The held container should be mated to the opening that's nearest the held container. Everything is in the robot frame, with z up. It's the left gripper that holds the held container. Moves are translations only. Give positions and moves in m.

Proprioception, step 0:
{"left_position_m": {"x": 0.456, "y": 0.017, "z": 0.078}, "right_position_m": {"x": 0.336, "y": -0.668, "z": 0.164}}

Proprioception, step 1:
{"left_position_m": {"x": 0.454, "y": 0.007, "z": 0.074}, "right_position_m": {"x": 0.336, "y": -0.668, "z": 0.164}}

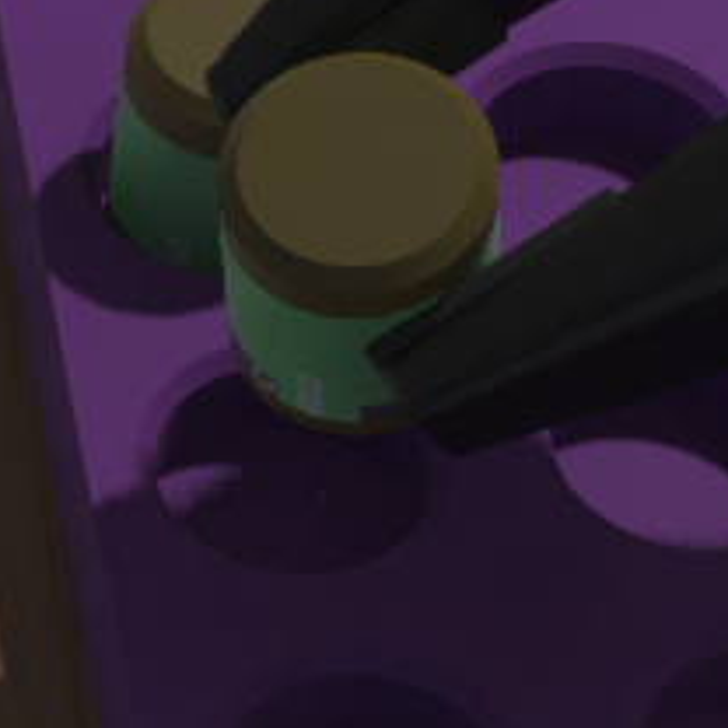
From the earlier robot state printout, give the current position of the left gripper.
{"x": 0.454, "y": 0.007, "z": 0.074}

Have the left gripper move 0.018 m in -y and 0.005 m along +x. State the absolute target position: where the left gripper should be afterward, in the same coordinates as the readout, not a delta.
{"x": 0.459, "y": -0.011, "z": 0.074}
